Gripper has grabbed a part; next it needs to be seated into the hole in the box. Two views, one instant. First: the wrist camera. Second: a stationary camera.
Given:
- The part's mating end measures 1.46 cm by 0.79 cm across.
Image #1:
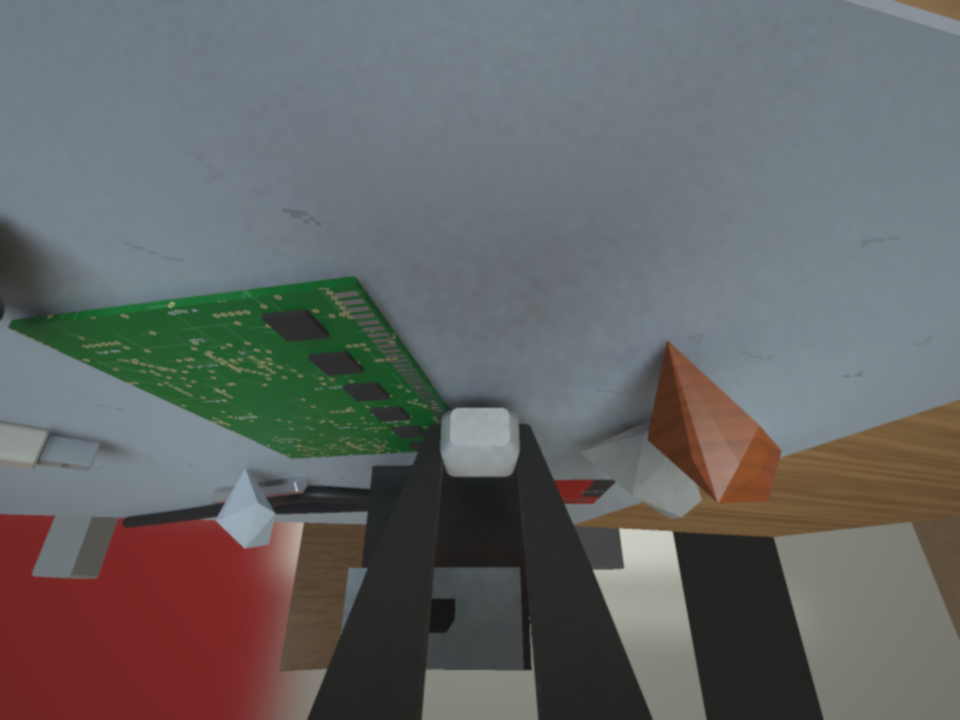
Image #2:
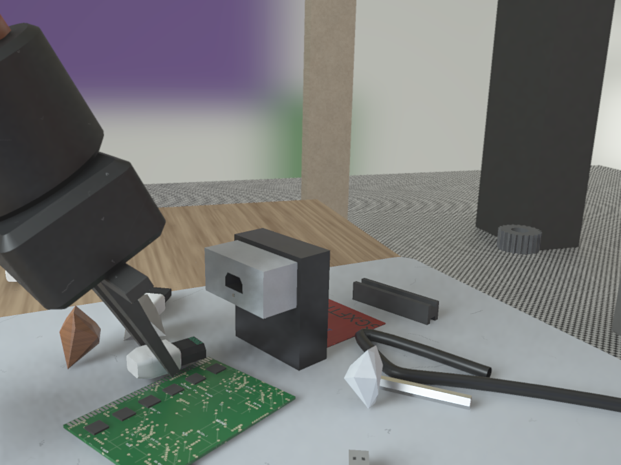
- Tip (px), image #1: x=480, y=467
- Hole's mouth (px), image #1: x=428, y=615
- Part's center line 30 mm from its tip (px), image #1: x=480, y=437
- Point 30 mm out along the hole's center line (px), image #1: x=405, y=621
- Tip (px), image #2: x=199, y=346
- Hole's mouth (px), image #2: x=233, y=282
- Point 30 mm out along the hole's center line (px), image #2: x=183, y=296
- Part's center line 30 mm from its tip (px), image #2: x=147, y=362
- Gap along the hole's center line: 12.0 mm
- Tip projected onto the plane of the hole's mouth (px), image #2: x=217, y=339
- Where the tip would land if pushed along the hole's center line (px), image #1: x=482, y=477
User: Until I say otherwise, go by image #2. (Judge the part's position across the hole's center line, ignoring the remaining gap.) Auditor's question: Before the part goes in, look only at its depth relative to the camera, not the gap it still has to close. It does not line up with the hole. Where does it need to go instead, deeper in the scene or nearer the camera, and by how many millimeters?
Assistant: Nearer the camera, 31.1 mm
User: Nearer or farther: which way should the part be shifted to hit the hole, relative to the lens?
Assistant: Nearer
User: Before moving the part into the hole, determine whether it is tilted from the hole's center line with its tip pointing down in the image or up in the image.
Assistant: Down
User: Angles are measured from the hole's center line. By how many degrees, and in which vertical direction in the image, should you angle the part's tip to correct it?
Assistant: 2° up
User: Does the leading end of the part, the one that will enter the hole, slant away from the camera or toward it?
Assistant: toward
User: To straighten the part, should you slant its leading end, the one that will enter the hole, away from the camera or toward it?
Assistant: away
